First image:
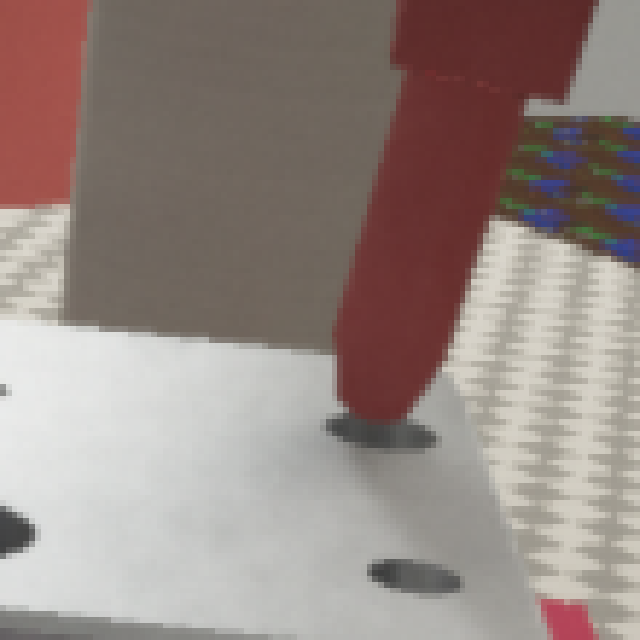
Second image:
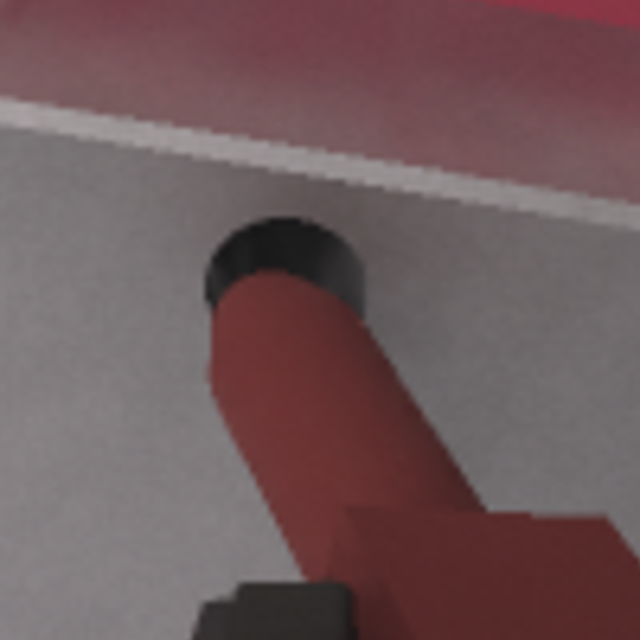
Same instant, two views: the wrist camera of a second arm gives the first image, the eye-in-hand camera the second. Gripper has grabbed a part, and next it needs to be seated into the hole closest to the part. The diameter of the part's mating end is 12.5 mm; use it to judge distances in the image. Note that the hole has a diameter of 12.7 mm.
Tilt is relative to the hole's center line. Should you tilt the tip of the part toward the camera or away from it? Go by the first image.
toward
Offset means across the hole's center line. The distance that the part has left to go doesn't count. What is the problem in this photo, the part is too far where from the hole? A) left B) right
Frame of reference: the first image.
A
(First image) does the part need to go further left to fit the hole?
no
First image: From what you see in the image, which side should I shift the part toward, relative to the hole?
The right
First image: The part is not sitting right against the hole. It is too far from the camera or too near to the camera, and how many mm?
Too far from the camera, by 0.9 mm.
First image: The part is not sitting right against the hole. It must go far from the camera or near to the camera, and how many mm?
Near to the camera, by 0.9 mm.
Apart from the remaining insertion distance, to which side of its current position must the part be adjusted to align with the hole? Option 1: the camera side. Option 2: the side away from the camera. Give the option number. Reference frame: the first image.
1
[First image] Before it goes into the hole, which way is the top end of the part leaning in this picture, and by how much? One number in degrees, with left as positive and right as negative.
-7°
